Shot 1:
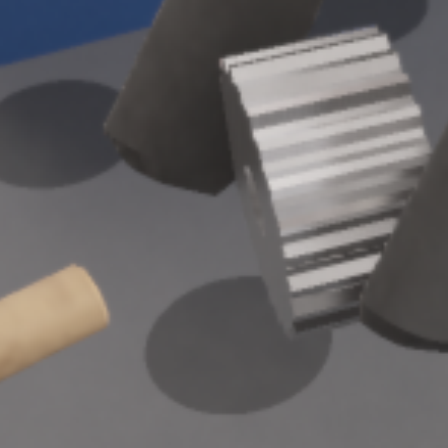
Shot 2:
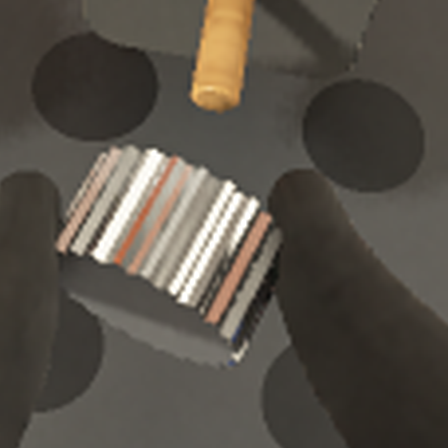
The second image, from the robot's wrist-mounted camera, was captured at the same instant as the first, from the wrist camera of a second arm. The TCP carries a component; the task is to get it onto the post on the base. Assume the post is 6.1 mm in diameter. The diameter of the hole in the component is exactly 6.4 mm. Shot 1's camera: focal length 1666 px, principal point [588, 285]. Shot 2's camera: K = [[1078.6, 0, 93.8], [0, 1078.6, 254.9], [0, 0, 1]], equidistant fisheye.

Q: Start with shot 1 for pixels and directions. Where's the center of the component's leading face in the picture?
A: [255, 200]
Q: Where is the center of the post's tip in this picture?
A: [93, 294]
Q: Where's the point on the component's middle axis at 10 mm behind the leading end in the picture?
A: [363, 174]
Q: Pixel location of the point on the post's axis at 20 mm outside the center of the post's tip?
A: [291, 196]
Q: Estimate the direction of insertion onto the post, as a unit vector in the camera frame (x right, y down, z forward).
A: [-0.77, 0.44, -0.45]
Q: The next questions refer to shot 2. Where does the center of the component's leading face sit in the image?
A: [193, 211]
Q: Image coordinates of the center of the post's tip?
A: [214, 101]
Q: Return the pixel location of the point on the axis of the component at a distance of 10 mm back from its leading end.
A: [154, 282]
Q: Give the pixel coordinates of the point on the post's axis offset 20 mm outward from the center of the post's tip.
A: [189, 246]
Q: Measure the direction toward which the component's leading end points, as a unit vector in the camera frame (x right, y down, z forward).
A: [0.48, -0.83, 0.29]
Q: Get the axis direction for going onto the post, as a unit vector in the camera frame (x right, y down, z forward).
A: [0.20, -0.92, 0.34]
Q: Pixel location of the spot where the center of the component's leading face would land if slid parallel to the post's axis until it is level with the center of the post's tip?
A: [213, 93]
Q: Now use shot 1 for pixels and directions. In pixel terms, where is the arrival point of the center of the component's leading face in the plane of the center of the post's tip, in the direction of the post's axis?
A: [90, 281]
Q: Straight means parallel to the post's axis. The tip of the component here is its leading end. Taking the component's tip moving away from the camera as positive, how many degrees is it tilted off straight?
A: 12°
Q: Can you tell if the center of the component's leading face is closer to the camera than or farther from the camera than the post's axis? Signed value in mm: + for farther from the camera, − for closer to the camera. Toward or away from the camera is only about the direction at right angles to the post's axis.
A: -2
